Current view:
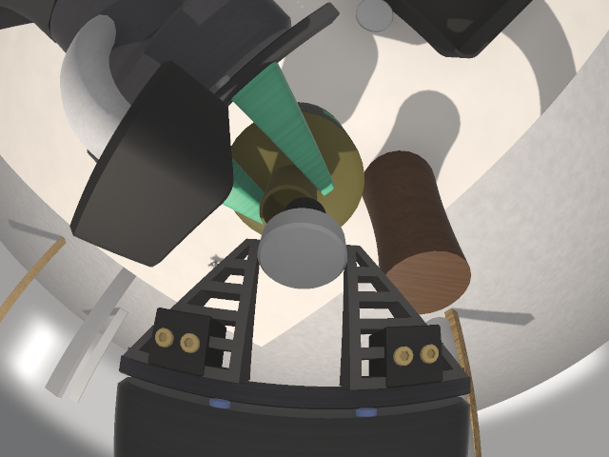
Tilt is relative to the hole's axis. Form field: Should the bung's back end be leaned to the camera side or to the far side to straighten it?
The back end should be leaned 5° to the camera side.

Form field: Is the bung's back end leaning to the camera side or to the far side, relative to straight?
The back end leans 5° to the far side.

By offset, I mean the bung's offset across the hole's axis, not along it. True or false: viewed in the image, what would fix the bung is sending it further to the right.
False

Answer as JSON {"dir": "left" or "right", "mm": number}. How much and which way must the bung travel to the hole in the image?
{"dir": "left", "mm": 6.5}
